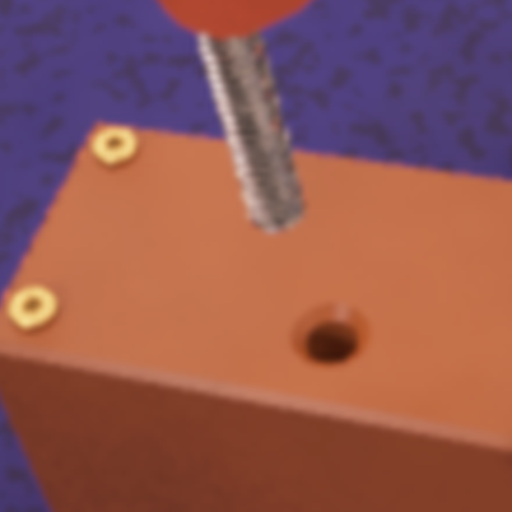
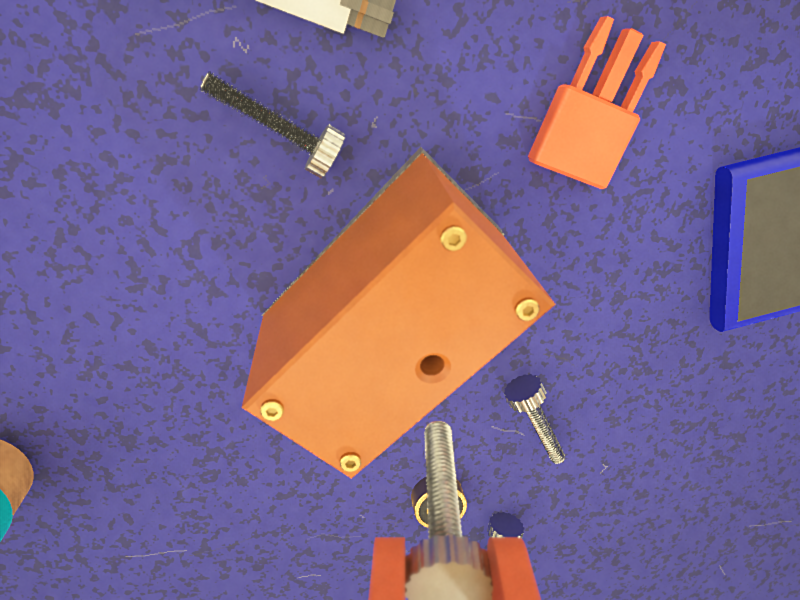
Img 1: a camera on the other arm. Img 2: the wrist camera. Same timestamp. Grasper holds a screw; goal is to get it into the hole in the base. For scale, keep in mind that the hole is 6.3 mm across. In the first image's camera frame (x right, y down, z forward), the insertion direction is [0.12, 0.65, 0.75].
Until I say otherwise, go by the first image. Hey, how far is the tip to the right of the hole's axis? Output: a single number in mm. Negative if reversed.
-3.1

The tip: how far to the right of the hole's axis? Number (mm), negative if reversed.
-3.1

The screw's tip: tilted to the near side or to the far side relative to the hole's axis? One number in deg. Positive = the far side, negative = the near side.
-5.9

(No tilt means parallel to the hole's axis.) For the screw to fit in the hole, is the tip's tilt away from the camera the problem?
No

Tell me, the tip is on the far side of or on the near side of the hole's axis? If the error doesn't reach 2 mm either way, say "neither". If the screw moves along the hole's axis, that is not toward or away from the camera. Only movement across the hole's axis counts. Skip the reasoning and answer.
neither

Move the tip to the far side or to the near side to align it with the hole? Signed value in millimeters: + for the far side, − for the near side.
-1.1
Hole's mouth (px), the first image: [330, 334]
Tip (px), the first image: [278, 214]
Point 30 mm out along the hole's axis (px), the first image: [298, 152]
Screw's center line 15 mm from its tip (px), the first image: [248, 103]
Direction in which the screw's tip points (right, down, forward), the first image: [0.19, 0.71, 0.68]
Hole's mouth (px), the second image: [433, 368]
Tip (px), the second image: [437, 430]
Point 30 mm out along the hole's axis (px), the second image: [456, 450]
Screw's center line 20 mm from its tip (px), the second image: [442, 501]
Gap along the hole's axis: 20.4 mm
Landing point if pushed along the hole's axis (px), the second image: [424, 377]
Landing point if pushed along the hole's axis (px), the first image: [301, 332]
